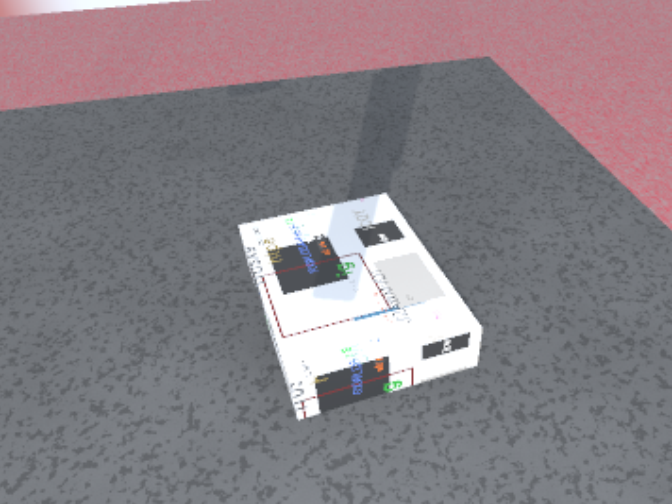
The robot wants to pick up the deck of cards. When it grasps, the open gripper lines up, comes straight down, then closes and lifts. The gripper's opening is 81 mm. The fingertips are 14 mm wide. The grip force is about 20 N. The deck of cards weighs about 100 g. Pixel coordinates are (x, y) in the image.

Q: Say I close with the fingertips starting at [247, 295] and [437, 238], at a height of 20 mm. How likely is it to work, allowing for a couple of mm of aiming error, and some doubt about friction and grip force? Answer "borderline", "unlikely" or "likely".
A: borderline
